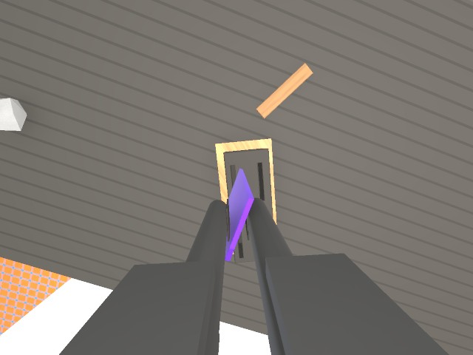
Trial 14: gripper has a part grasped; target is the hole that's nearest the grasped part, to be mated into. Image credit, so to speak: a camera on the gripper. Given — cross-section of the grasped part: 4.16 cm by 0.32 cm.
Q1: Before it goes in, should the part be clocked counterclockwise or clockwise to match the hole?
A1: counterclockwise
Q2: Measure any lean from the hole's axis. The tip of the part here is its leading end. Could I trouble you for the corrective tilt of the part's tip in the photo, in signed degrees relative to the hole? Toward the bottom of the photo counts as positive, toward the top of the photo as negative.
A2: +4°
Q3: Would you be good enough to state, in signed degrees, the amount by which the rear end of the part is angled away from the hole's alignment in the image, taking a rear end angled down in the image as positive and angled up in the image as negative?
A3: +4°
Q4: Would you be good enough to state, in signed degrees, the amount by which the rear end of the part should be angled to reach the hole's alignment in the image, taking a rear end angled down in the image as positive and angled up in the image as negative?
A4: -4°
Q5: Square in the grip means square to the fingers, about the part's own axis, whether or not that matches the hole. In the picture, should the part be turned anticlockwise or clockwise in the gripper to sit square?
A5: anticlockwise
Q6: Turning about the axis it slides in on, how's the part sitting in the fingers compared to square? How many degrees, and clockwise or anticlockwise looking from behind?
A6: 22 degrees clockwise
